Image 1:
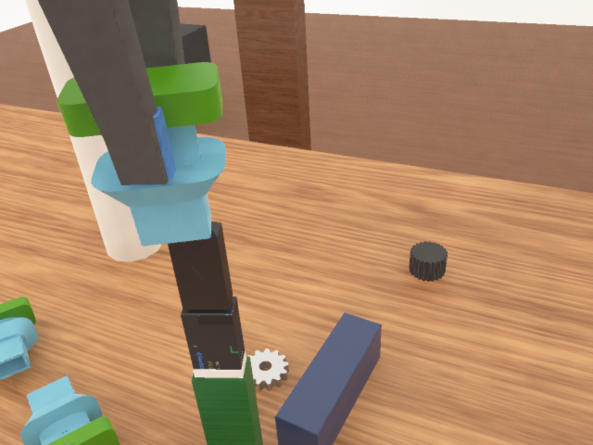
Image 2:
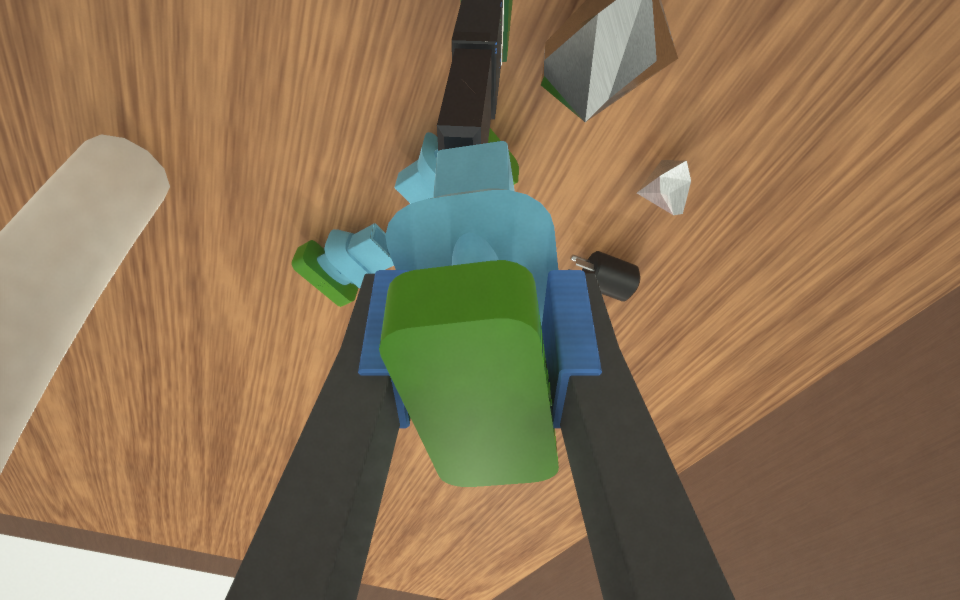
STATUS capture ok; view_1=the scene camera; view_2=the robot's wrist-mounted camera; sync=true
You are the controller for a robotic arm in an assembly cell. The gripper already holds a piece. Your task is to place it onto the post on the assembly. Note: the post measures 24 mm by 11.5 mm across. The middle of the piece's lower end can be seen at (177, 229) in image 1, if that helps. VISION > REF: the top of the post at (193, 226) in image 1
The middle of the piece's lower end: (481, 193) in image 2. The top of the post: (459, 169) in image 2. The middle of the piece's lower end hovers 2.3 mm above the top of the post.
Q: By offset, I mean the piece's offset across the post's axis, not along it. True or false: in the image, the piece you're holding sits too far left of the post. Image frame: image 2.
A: False
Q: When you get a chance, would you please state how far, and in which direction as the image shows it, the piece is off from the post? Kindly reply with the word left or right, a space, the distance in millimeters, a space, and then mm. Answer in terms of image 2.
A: right 7 mm
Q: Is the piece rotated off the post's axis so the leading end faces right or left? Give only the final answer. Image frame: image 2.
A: Left
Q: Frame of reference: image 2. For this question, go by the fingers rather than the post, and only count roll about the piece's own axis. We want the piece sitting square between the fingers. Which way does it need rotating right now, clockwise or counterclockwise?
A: It needs rotating clockwise, by 9°.
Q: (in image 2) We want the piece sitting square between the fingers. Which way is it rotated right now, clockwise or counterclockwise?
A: Right now it's rotated counterclockwise, by 9°.
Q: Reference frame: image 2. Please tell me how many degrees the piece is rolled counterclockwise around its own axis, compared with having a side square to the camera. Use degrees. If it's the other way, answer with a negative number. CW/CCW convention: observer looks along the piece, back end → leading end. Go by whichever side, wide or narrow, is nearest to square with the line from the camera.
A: +9
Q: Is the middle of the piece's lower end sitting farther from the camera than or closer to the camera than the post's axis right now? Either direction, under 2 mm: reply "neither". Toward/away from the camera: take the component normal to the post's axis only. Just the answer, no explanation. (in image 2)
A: Farther
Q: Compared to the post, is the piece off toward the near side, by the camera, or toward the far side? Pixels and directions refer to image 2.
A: Toward the far side, 5 mm.
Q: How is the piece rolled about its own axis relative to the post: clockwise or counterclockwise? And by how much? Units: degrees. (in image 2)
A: 9 deg counterclockwise
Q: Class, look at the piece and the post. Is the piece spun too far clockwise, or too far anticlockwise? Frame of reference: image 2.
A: anticlockwise
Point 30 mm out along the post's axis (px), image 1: (182, 169)
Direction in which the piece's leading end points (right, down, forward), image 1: [0.07, 0.78, 0.62]
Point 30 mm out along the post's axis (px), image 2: (446, 243)
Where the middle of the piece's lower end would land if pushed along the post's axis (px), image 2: (481, 188)
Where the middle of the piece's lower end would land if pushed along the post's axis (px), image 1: (178, 234)
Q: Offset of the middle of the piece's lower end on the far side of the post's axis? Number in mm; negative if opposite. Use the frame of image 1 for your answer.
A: -4
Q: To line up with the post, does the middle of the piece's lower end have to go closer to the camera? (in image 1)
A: No
